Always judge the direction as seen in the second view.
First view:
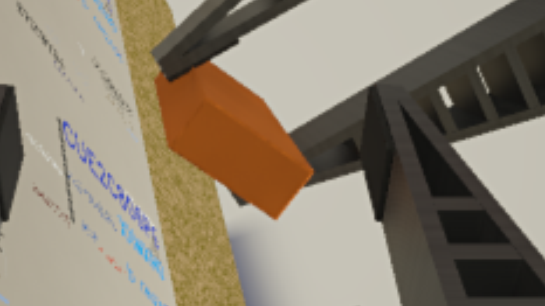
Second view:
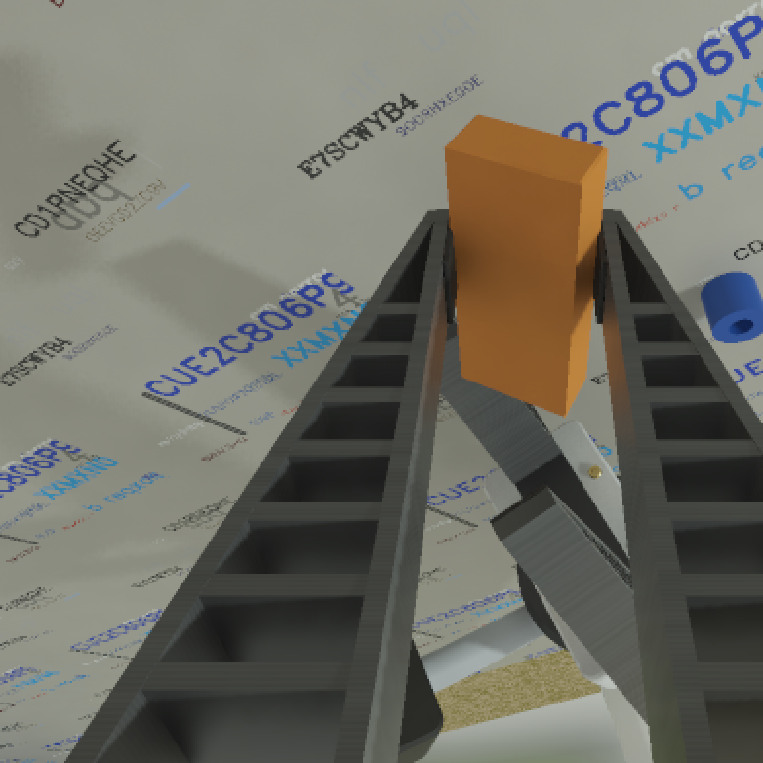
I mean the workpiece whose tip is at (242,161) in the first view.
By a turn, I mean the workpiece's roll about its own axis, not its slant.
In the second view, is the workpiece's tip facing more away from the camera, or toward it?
away
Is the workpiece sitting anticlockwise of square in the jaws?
no
